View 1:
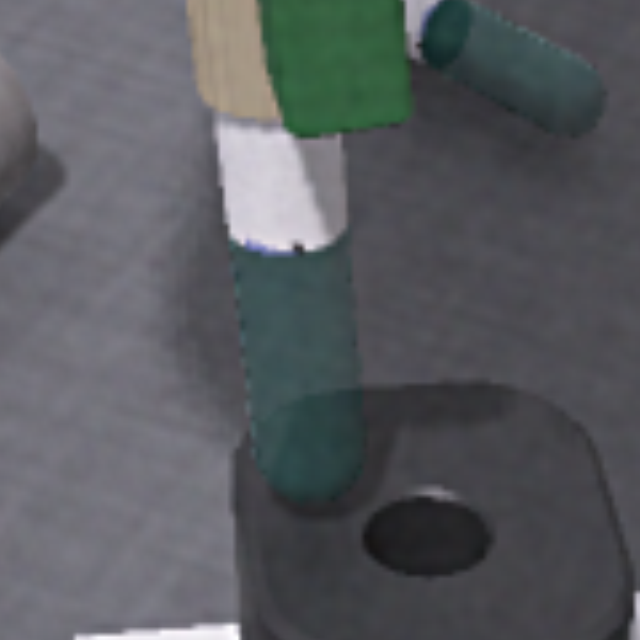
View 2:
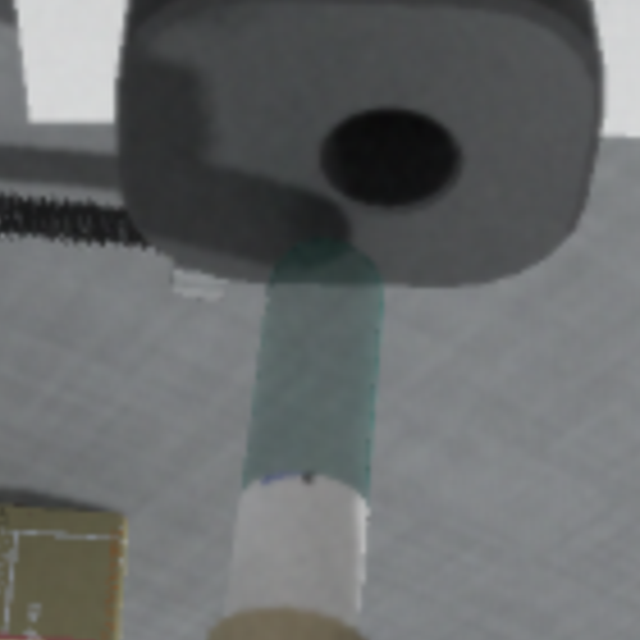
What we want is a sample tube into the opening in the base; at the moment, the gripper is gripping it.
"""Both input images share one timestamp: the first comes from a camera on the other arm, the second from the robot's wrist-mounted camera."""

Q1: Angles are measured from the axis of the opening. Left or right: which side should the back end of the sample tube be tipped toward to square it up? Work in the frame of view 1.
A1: Right
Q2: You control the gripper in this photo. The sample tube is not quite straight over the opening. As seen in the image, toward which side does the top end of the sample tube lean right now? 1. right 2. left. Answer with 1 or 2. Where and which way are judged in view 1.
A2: 2
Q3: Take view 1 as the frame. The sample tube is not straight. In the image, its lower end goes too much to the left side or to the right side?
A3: right
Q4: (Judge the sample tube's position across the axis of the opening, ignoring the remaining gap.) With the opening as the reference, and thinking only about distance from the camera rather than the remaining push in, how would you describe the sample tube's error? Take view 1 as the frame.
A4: Further from the camera than the target
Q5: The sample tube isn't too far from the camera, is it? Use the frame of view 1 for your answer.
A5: Yes, it is.
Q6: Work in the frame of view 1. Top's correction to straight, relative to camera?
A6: 4.0° toward the camera.
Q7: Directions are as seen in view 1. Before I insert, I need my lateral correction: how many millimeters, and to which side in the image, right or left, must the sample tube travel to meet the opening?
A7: 8.7 mm, right
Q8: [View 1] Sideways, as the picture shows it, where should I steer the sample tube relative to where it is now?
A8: Further right
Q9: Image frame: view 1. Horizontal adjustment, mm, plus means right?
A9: 8.7 mm
